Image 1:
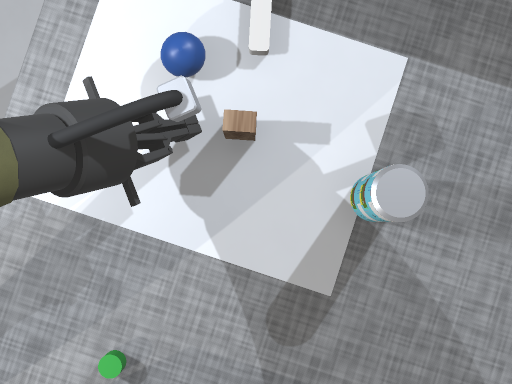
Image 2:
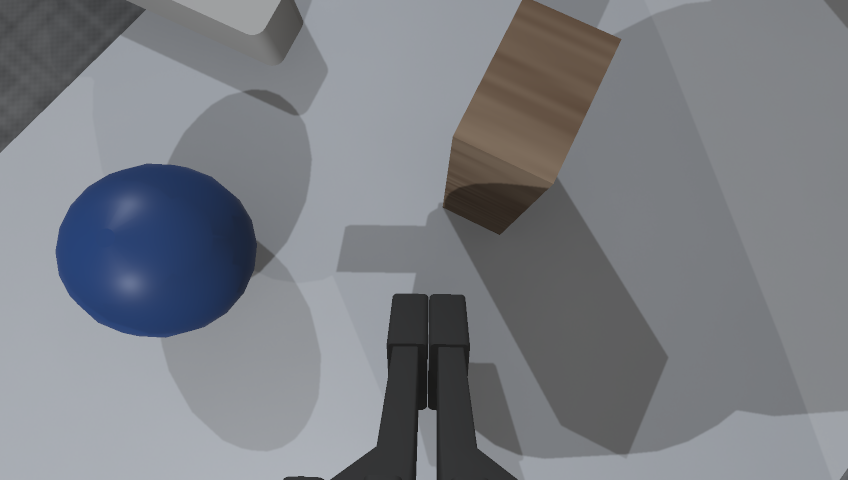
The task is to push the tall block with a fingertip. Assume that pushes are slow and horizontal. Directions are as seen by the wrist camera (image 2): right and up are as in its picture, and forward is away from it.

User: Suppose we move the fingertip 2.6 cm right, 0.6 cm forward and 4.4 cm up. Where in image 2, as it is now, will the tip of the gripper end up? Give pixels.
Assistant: (509, 184)

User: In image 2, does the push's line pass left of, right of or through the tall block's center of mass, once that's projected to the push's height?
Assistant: Right of it

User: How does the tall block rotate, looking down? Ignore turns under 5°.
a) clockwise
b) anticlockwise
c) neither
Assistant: b
